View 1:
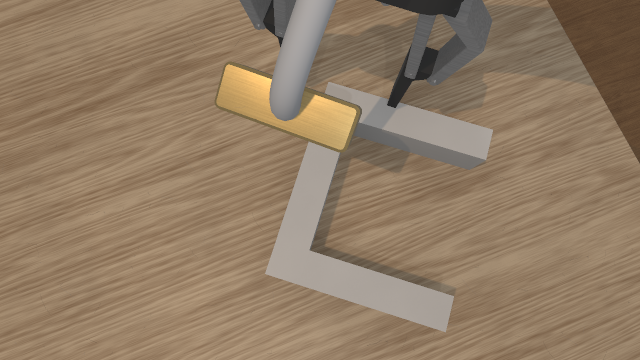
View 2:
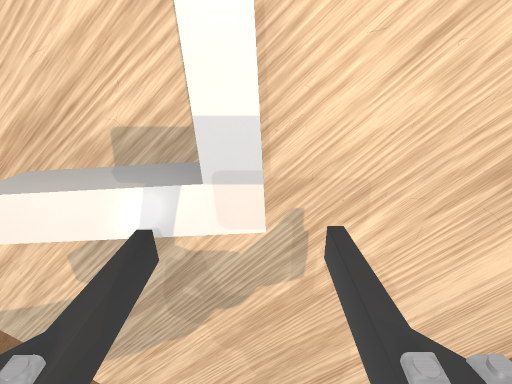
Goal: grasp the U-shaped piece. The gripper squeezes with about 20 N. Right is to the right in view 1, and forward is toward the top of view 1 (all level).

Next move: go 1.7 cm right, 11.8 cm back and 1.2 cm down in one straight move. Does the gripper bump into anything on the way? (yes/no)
yes
